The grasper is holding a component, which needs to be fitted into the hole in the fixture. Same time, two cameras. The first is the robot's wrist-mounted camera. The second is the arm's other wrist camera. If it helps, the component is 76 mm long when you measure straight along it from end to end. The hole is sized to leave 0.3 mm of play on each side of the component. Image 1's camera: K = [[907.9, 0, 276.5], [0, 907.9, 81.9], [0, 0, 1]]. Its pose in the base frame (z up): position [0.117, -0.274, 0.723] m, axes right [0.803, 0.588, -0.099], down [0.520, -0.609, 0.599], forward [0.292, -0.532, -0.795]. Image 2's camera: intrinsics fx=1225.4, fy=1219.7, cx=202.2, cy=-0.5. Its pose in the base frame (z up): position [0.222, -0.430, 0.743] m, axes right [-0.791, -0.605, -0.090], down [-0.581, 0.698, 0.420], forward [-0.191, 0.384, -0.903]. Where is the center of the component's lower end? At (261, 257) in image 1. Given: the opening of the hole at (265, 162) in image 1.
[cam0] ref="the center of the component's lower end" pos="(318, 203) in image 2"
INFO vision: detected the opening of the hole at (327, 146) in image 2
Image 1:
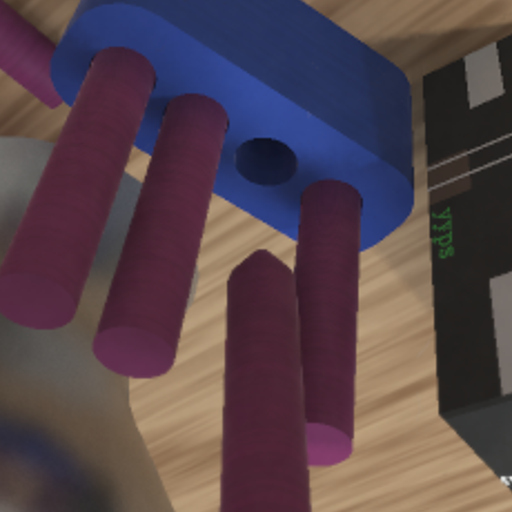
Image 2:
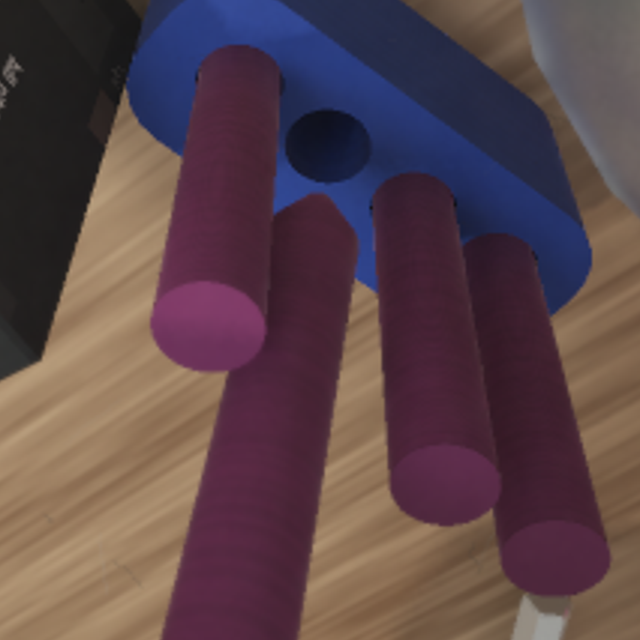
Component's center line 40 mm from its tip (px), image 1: (264, 475)
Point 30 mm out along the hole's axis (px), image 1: (243, 299)
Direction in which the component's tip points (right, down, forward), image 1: [-0.03, -0.49, 0.87]
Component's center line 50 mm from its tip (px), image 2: (234, 615)
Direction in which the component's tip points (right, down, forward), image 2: [0.21, -0.53, 0.82]
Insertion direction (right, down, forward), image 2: [0.09, -0.42, 0.90]
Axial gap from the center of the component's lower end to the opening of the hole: 18.3 mm
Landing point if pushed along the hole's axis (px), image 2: (319, 121)
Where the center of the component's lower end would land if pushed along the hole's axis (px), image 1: (273, 178)
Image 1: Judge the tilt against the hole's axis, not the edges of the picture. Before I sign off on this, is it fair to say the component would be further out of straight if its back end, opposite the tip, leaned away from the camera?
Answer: No
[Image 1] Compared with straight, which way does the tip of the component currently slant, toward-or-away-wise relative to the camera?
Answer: Away from the camera
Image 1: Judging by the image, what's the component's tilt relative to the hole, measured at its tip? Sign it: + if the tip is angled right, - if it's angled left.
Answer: -6°
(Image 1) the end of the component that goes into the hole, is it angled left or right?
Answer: left
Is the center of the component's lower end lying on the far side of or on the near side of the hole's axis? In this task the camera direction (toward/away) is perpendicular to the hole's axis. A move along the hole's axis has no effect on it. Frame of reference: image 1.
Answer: Far side
